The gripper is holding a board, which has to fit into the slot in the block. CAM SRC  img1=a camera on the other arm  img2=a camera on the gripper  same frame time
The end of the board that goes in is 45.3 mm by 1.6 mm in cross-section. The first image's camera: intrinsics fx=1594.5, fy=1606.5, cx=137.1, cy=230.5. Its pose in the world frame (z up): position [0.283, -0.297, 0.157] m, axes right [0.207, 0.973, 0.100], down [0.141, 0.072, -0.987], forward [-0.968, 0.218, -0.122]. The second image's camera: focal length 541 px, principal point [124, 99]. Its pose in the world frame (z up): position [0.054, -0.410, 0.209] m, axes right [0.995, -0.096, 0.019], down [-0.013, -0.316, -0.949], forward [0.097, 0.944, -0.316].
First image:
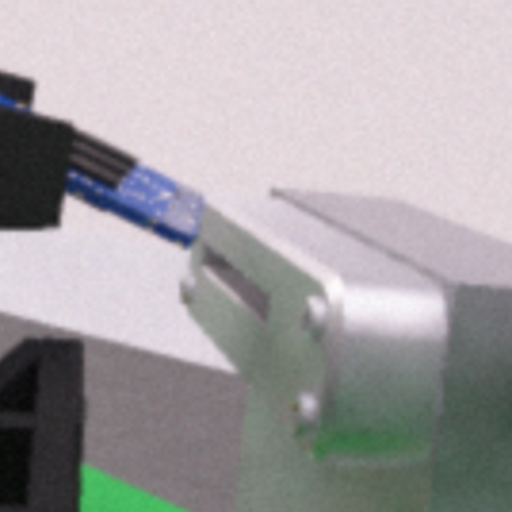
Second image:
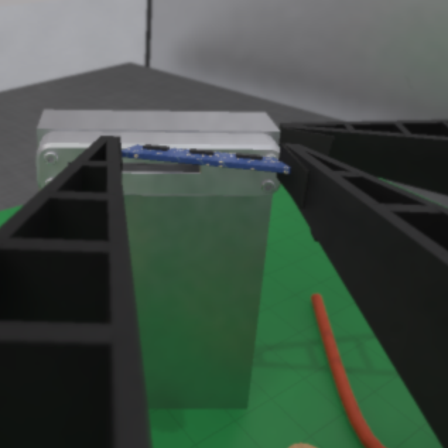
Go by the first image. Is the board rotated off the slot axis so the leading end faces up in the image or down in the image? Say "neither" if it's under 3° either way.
down
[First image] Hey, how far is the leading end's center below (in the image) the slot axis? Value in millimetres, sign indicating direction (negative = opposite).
-7.3
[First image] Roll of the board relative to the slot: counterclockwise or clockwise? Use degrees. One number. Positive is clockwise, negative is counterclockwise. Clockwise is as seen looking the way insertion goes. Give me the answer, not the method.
2.3
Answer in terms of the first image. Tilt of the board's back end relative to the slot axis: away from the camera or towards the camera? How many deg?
away, 8.2°
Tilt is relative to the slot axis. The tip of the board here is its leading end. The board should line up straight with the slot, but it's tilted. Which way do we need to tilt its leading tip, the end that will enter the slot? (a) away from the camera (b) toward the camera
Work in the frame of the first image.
a
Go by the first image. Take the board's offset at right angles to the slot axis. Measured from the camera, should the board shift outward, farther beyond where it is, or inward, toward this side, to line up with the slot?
Outward
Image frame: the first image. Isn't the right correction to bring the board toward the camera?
No
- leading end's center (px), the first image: [198, 220]
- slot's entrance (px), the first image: [231, 280]
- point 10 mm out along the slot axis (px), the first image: [159, 274]
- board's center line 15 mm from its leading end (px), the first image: [86, 165]
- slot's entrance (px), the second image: [134, 168]
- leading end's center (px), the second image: [204, 153]
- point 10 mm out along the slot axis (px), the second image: [135, 181]
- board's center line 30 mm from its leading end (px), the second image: [202, 160]
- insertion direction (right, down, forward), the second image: [-0.02, -0.32, 0.95]
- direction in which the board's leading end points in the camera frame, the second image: [0.16, 0.03, 0.99]
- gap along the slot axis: 9.6 mm
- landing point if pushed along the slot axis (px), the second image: [199, 141]
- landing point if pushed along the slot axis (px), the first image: [275, 226]
